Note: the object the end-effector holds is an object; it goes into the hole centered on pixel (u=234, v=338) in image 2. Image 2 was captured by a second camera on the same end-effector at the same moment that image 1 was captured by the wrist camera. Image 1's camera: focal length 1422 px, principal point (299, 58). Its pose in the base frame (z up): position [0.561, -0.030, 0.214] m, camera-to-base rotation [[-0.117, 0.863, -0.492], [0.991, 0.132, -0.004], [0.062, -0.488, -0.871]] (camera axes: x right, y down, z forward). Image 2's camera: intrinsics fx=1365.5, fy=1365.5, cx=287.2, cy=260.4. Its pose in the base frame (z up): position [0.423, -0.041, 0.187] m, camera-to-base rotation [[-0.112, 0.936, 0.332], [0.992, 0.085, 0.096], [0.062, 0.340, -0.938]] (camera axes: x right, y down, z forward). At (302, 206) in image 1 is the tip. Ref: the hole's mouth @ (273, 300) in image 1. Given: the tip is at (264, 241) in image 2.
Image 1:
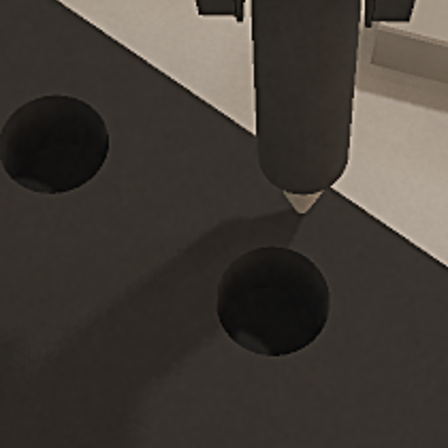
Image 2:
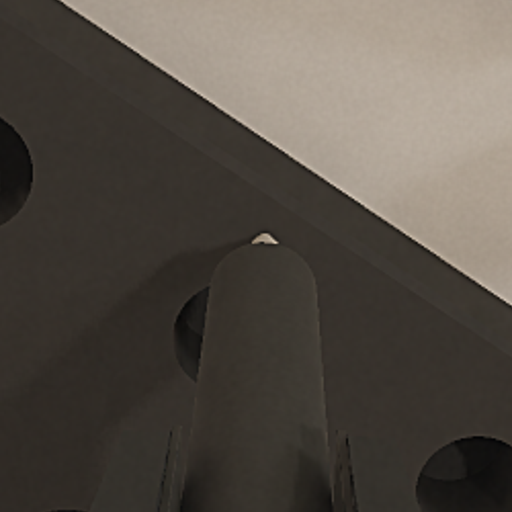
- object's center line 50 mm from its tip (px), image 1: (305, 30)
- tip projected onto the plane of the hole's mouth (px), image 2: (264, 237)
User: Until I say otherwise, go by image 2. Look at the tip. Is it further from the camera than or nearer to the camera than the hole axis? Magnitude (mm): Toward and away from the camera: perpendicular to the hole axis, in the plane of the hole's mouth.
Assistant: nearer, 13 mm
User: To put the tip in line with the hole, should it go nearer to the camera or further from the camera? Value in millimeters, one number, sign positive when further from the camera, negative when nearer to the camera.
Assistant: 13
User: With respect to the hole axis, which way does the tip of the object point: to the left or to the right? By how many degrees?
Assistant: right, 3°
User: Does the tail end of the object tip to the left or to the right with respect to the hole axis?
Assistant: left
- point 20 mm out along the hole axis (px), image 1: (280, 247)
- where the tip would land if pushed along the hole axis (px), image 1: (301, 210)
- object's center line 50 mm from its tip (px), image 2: (259, 419)
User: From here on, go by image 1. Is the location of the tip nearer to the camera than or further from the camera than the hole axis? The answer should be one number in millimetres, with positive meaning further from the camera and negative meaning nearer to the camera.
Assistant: 14
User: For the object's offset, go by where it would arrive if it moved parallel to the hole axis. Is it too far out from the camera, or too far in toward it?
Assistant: Too far out from the camera, 14 mm.
